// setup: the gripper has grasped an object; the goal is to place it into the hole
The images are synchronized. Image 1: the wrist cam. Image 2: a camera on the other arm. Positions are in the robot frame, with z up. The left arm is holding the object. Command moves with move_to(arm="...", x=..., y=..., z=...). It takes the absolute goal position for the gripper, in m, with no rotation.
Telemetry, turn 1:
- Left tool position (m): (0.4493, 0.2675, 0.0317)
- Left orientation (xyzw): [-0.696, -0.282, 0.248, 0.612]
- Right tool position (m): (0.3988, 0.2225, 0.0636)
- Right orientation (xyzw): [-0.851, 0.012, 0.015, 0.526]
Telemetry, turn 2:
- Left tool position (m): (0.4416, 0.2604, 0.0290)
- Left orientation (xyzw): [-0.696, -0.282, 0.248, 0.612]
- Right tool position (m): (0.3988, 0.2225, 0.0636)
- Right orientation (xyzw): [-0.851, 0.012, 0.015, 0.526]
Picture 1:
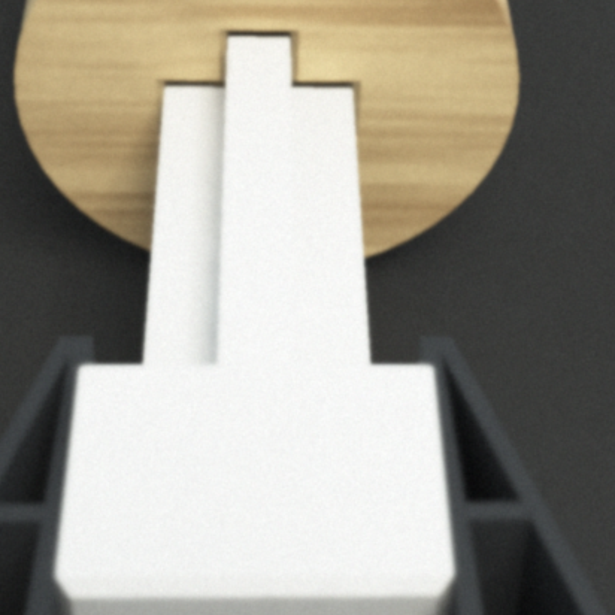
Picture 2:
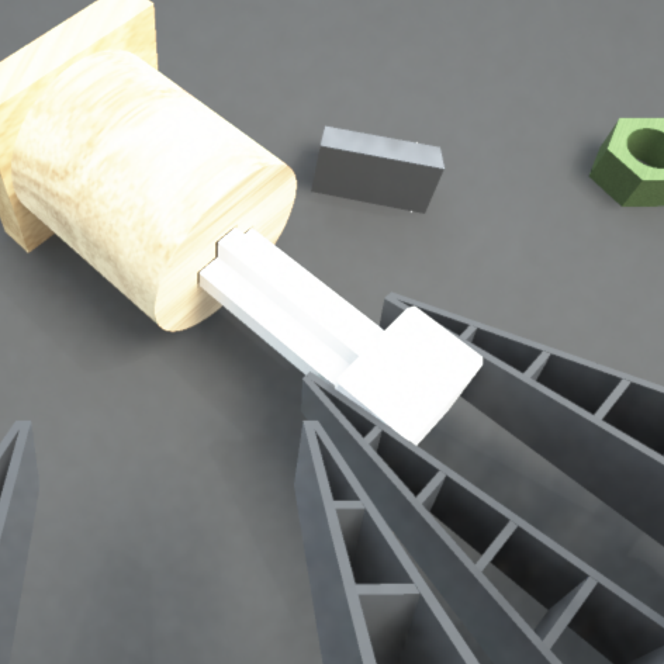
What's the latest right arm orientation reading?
[-0.851, 0.012, 0.015, 0.526]
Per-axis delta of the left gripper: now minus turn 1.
(-0.0077, -0.0071, -0.0027)
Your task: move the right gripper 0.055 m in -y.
move_to(arm="right", x=0.3988, y=0.1675, z=0.0636)
